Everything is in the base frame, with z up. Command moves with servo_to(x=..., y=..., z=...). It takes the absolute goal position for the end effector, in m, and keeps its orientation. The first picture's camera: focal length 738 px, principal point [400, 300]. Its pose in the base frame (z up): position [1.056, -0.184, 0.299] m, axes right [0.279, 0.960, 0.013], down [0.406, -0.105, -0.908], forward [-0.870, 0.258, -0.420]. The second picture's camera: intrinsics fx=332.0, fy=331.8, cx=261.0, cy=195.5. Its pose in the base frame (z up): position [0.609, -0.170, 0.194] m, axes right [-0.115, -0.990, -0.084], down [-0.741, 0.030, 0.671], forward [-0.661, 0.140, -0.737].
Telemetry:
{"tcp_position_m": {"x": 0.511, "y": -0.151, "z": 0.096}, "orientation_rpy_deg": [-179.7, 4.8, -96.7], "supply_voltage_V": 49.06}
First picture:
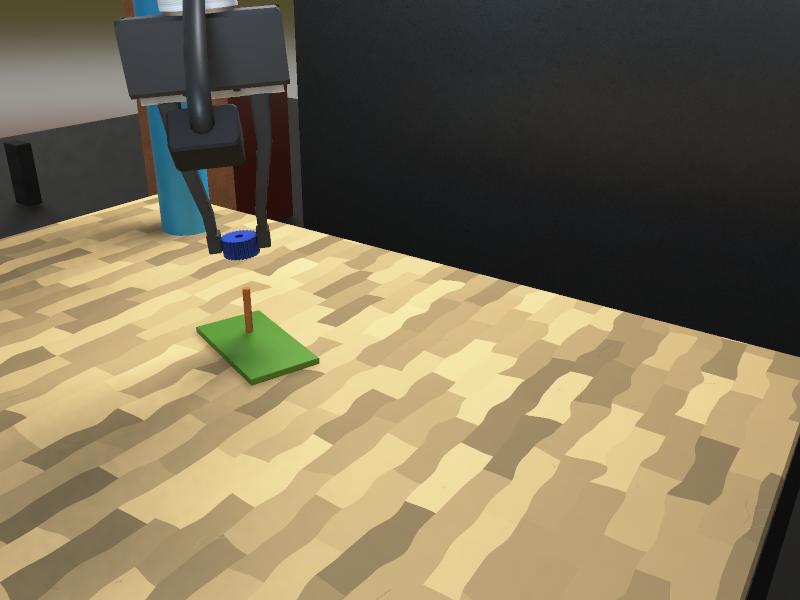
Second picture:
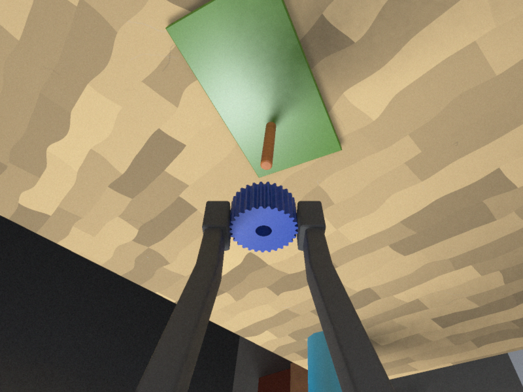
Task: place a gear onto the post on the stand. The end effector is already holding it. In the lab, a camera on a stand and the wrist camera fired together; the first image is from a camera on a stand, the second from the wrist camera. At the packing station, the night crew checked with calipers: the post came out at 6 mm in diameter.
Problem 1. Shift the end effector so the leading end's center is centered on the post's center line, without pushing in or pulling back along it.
servo_to(x=0.511, y=-0.150, z=0.096)

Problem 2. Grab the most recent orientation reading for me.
[-179.7, 4.8, -96.7]
